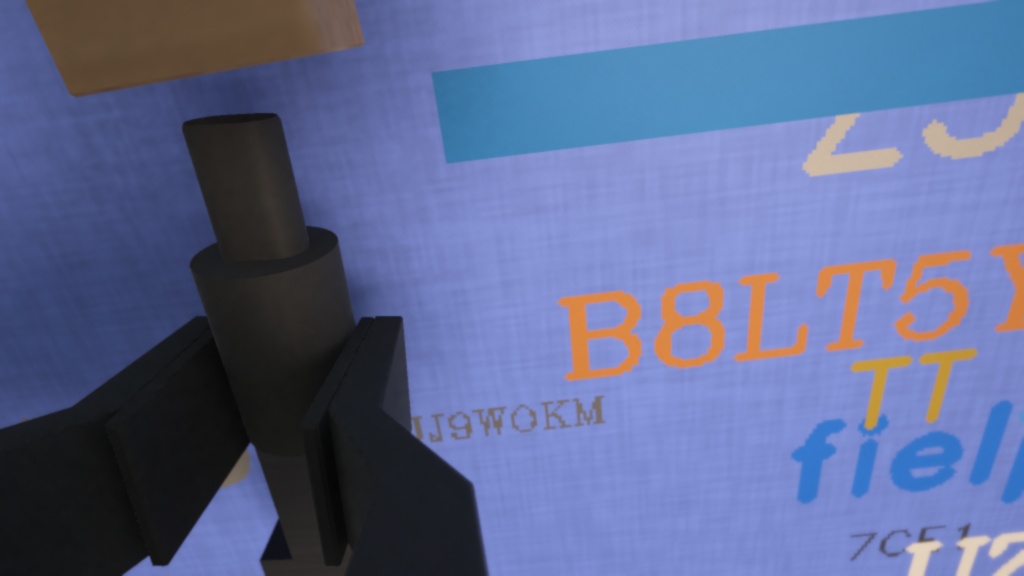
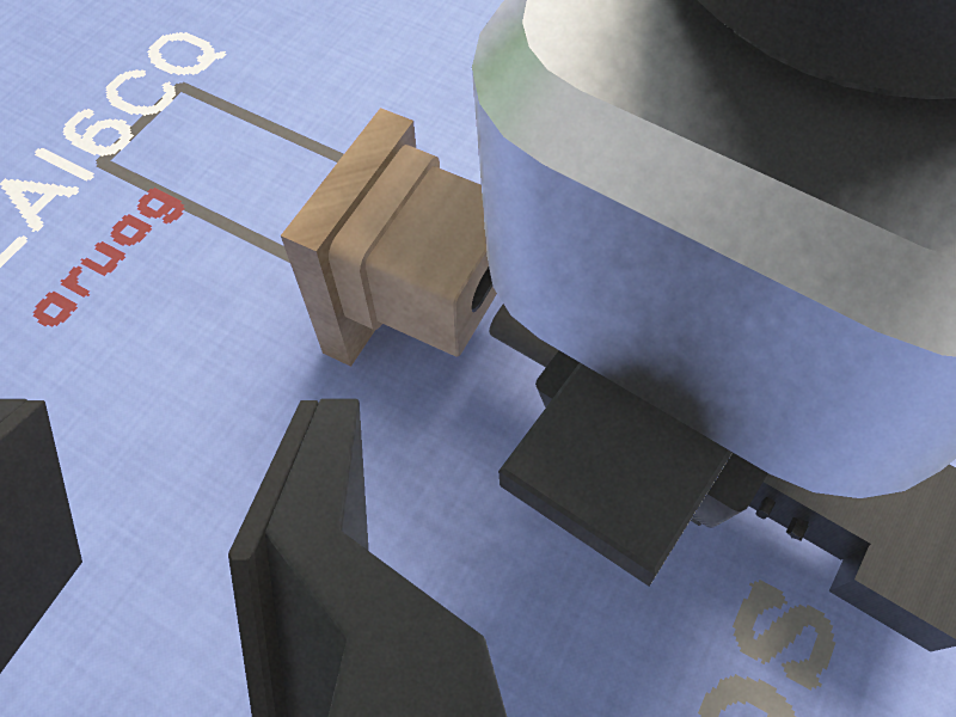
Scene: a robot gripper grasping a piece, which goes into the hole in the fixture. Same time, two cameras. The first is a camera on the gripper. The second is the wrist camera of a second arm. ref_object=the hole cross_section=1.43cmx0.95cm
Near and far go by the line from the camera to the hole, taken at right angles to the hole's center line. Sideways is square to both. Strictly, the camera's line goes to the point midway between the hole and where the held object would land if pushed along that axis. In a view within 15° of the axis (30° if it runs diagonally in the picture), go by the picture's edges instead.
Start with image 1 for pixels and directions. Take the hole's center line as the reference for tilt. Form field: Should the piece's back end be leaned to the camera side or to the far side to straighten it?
The back end should be leaned 4° to the camera side.
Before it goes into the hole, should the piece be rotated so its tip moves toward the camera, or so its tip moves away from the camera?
It should be rotated so its tip moves away from the camera.
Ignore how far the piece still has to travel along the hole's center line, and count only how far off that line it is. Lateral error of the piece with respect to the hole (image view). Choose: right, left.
Left
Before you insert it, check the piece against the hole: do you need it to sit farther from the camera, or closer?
Closer
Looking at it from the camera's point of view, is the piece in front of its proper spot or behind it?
behind
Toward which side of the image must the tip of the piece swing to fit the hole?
Left
